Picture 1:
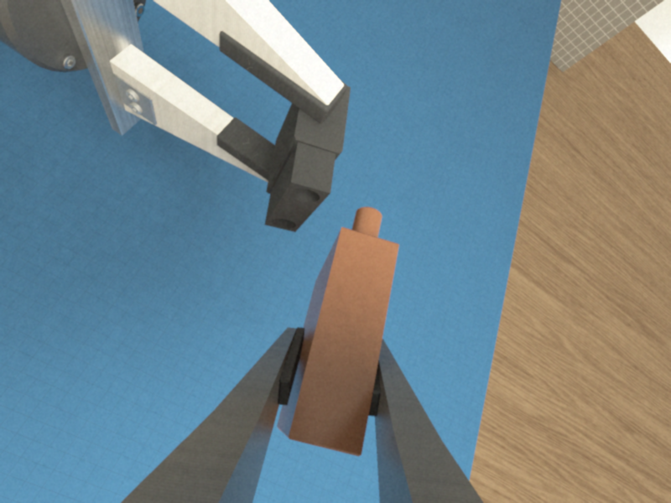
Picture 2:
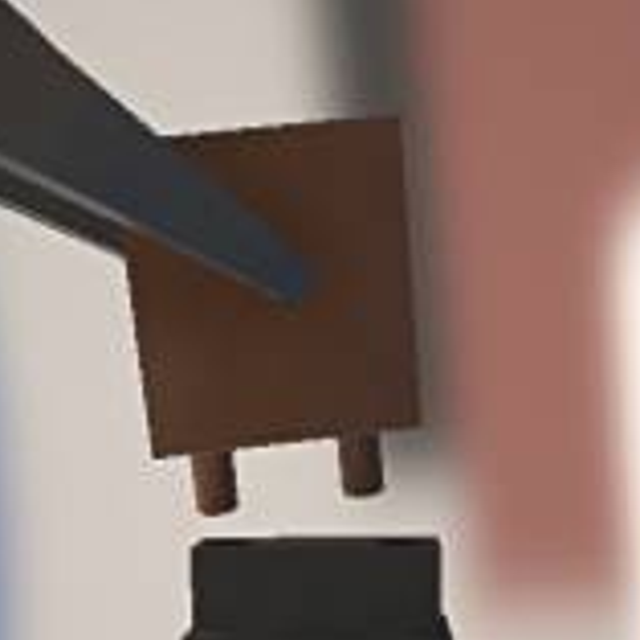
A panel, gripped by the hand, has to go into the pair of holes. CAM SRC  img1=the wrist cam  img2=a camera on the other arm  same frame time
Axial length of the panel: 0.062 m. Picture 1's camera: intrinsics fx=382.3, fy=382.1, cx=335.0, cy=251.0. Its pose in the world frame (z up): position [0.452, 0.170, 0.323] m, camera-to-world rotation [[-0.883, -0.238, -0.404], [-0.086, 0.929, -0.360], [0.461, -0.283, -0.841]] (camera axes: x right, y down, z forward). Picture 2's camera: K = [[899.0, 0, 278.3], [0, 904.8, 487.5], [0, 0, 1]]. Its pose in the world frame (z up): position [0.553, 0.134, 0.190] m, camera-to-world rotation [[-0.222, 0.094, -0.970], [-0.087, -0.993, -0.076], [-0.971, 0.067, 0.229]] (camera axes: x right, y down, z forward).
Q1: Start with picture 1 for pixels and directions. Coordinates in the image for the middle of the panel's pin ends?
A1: (358,231)

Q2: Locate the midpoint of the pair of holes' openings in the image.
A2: (293,211)

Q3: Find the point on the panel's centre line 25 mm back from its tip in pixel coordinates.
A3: (341,304)

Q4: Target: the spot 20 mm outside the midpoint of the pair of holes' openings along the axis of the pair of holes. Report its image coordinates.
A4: (283,270)

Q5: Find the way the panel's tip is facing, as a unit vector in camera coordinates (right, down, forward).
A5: [0.22, -0.89, 0.40]

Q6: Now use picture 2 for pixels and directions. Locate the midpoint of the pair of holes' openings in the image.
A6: (316,541)

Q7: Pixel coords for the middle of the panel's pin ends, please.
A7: (291,502)

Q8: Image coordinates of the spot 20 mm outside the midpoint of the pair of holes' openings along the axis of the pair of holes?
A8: (314,411)

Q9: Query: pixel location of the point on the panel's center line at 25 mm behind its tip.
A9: (276,361)

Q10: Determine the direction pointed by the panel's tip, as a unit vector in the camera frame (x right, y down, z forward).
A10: [0.11, 0.97, 0.23]

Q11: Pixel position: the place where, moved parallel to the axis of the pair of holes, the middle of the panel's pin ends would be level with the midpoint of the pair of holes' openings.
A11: (291,524)

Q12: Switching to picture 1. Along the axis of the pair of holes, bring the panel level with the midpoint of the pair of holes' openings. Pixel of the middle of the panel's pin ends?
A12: (359,220)

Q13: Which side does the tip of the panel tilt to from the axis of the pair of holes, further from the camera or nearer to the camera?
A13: Further

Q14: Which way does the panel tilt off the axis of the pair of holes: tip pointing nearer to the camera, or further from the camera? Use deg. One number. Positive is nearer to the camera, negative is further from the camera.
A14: -6

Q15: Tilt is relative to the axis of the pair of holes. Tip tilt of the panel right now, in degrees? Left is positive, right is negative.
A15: -7°

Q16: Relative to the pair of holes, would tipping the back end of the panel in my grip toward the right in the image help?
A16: Yes

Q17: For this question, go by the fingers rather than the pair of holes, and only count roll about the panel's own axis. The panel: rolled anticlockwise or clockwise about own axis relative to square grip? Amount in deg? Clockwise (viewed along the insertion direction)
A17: 9 degrees clockwise

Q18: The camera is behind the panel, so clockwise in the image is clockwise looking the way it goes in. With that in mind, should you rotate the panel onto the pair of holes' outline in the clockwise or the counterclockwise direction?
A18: Rotate it in the clockwise direction.

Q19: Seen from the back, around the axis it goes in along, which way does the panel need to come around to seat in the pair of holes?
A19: Clockwise

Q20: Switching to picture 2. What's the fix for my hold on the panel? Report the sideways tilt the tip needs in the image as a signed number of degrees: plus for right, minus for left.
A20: -5°

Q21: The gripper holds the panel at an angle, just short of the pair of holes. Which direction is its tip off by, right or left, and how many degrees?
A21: Right, 5 degrees
